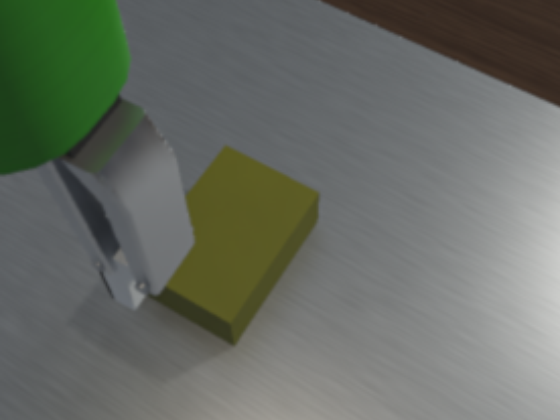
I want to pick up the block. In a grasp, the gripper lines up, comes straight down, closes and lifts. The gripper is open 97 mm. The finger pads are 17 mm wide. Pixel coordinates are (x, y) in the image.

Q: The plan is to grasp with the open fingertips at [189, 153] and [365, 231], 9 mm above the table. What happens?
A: It's held firmly, and lifts cleanly.
